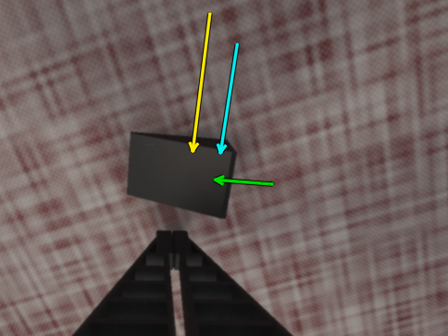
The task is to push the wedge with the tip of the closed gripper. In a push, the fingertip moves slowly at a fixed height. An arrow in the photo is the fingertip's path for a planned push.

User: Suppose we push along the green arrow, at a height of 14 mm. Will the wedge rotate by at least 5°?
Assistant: No.
